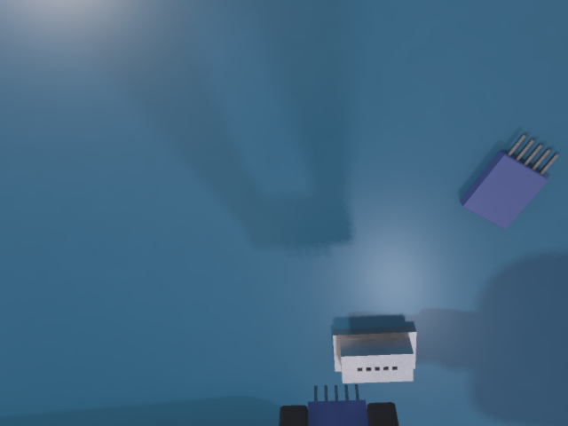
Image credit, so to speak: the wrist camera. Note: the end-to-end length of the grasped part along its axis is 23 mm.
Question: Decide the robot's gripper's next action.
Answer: Move the grasped part 11.6 mm right and 14.3 mm to the far side. Then push it straight in.
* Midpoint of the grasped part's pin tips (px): [335, 386]
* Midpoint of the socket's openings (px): [377, 369]
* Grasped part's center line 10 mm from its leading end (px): [337, 419]
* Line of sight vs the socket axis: 45 deg
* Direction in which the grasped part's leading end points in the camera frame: [0.04, -0.46, 0.89]
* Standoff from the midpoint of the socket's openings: 18.8 mm
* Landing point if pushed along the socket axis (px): [332, 335]
